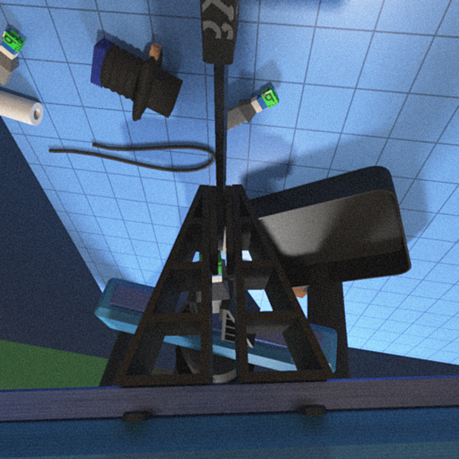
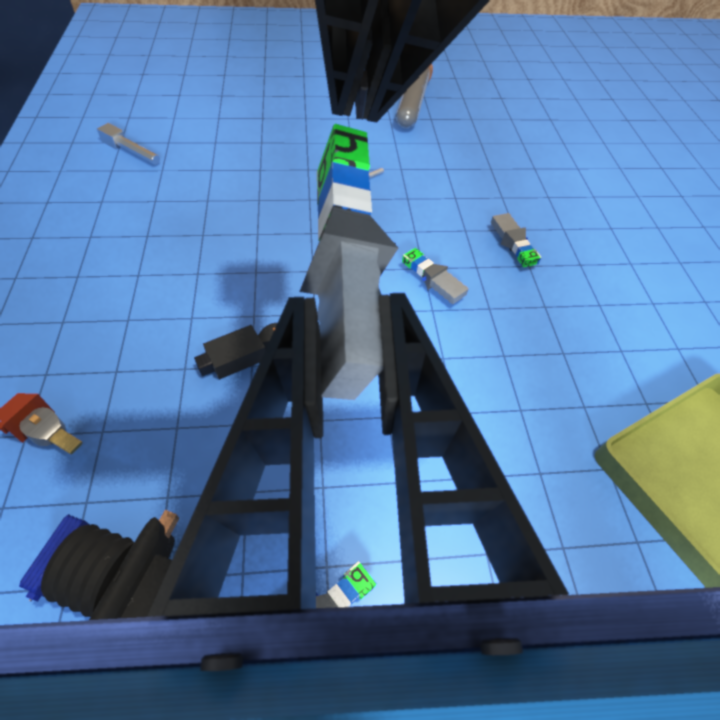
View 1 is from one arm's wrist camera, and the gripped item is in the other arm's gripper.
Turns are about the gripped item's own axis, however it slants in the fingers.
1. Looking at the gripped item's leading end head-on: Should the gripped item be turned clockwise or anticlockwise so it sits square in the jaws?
Clockwise
